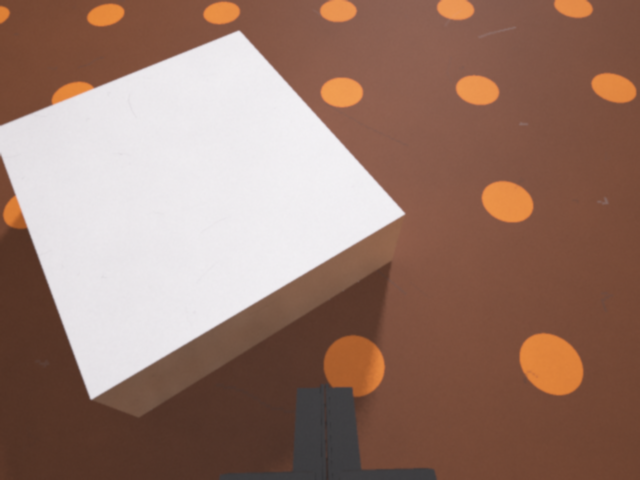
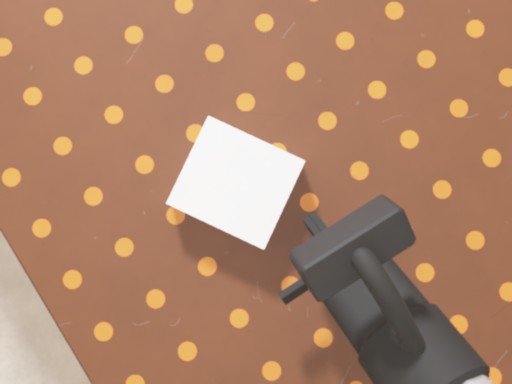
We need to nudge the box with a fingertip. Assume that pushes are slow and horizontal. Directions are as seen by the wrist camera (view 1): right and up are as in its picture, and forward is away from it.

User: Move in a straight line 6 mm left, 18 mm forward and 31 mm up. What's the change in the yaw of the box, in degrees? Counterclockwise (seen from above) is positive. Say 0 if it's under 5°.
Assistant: 10
